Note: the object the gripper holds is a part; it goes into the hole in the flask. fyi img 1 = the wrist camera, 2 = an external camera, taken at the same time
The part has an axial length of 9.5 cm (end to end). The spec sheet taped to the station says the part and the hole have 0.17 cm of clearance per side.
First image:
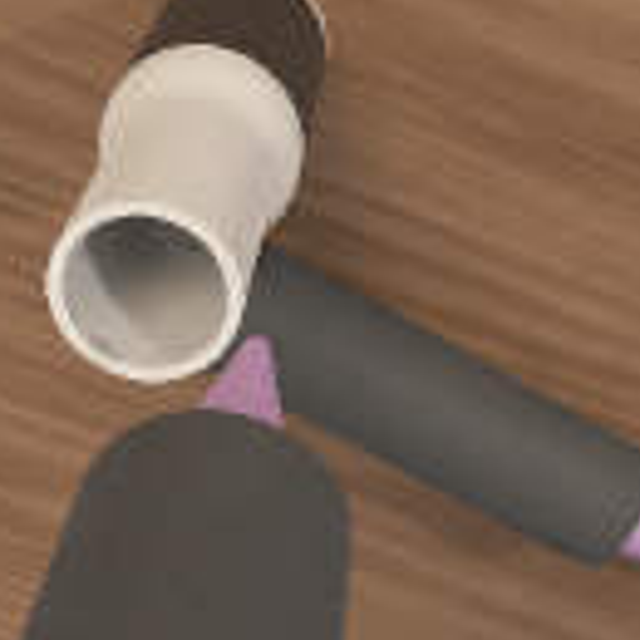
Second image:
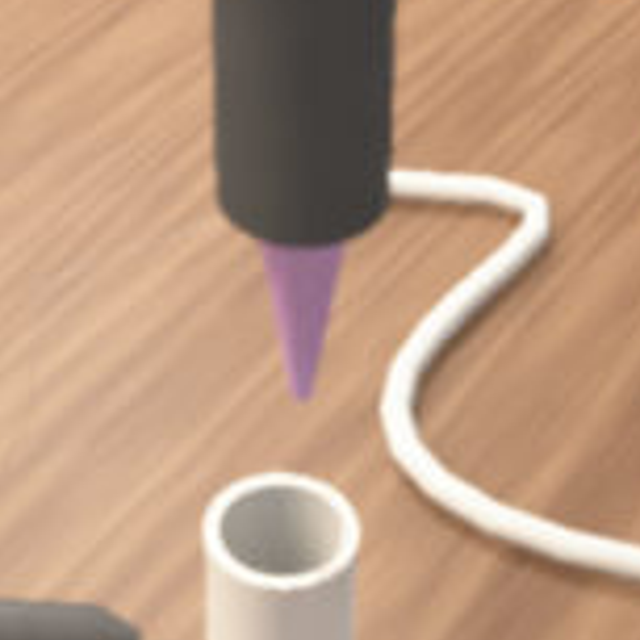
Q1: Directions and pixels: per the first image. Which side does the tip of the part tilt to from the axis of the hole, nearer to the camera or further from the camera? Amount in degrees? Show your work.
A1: If it were straight, the part would be seen about 26° from end-on
It's seen about 26° from end-on
Its tail end leans 26 - 26 = 0°
Final answer: 0°
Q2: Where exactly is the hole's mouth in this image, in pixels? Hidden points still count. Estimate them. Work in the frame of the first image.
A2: [145, 293]
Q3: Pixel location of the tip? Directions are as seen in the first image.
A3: [256, 349]
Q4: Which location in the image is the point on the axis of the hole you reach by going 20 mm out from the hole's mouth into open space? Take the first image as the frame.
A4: [106, 392]
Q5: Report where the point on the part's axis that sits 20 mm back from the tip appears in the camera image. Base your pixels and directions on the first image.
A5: [229, 463]
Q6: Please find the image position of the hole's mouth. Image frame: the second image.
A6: [281, 529]
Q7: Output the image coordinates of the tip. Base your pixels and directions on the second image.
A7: [301, 394]
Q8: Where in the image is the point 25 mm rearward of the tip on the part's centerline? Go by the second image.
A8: [302, 228]
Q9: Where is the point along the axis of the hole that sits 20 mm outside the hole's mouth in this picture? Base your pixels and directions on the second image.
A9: [281, 401]
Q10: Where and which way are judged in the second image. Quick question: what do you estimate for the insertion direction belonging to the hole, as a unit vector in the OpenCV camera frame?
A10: [0.04, 0.85, 0.52]
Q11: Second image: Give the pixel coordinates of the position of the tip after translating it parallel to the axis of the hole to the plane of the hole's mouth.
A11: [301, 463]
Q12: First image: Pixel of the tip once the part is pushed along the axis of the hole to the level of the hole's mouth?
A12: [268, 297]
